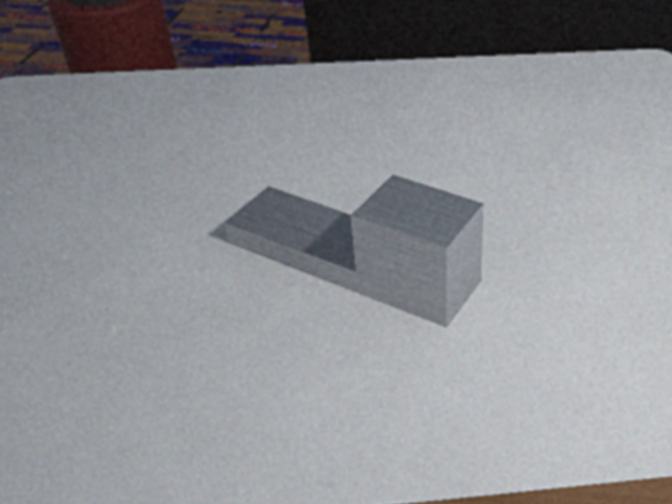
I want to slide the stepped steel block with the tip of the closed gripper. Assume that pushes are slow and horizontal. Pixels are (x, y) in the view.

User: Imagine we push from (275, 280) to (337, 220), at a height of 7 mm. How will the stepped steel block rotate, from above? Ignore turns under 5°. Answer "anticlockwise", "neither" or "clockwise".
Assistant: clockwise
